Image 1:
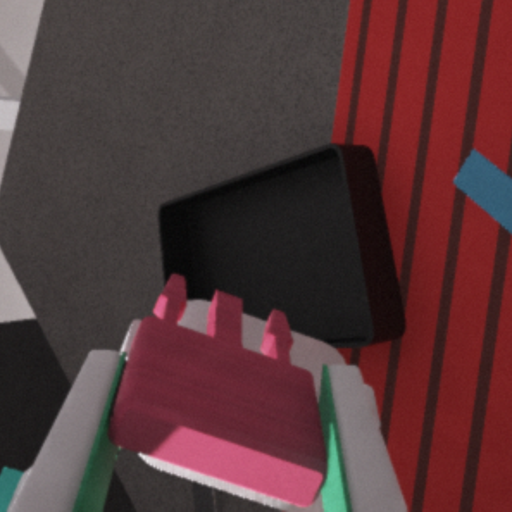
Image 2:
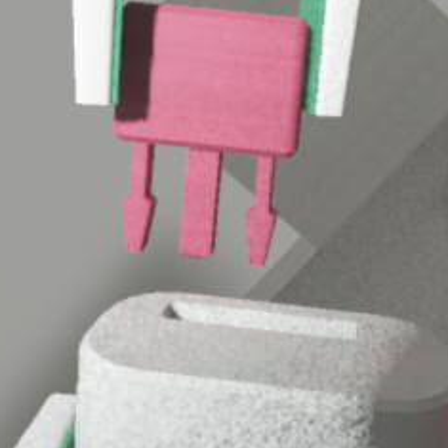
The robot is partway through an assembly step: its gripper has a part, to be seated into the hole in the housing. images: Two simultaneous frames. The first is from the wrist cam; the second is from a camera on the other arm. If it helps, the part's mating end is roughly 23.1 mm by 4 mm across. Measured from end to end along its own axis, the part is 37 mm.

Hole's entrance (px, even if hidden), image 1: [248, 420]
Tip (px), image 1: [225, 303]
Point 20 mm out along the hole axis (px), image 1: [248, 511]
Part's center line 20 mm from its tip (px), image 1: [222, 373]
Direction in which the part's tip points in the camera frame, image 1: [-0.02, -0.20, 0.98]
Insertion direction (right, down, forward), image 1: [-0.01, -0.23, 0.97]
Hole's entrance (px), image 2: [260, 320]
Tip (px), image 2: [196, 254]
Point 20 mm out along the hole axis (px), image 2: [275, 162]
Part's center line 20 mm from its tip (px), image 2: [208, 123]
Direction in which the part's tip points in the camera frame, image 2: [-0.10, 0.99, 0.12]
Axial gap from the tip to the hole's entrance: 0.2 mm
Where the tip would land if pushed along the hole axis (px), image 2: [196, 255]
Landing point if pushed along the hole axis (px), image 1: [225, 302]
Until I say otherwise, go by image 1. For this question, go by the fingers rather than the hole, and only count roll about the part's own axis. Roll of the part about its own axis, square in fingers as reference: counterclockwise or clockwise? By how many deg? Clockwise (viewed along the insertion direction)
18° clockwise
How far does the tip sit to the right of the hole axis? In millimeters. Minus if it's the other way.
-4.5
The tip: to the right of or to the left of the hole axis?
Left
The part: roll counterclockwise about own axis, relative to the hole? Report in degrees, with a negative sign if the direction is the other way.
0
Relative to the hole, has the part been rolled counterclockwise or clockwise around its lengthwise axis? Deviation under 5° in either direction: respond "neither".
neither
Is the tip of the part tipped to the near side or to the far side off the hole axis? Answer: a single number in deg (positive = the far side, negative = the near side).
+1
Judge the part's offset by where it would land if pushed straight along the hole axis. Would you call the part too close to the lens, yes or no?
Yes
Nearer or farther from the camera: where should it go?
farther
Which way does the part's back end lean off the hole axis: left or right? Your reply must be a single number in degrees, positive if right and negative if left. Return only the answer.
+1
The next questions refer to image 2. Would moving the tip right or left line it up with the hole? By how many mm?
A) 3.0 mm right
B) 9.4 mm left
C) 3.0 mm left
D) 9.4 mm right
D
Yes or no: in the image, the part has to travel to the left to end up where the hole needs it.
No
